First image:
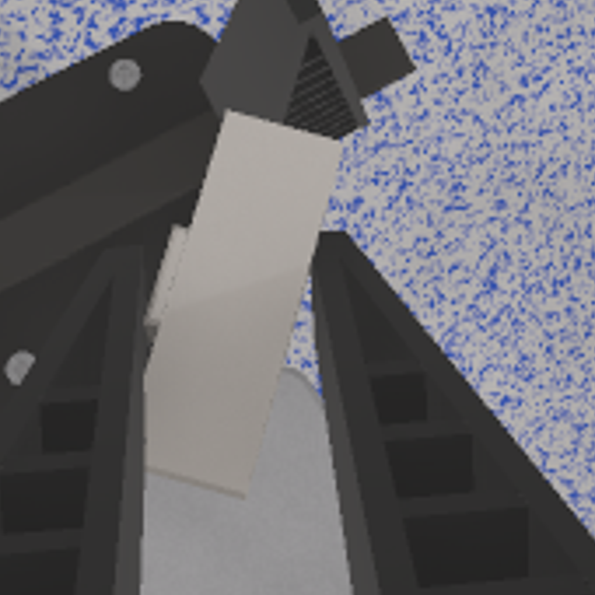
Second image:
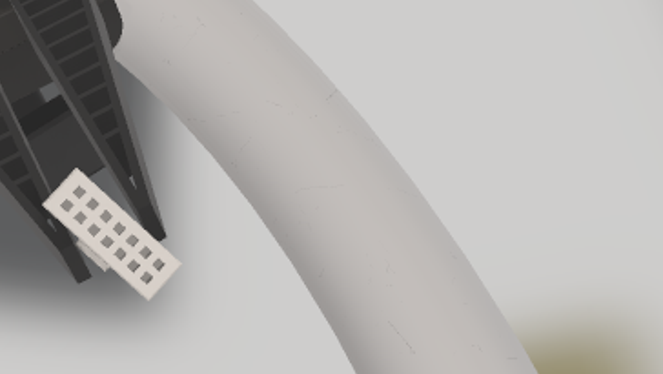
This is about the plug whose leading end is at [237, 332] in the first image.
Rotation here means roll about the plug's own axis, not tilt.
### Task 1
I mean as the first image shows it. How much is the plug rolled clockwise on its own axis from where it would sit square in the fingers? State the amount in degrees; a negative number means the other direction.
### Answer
20
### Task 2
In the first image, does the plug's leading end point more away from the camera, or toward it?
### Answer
Away
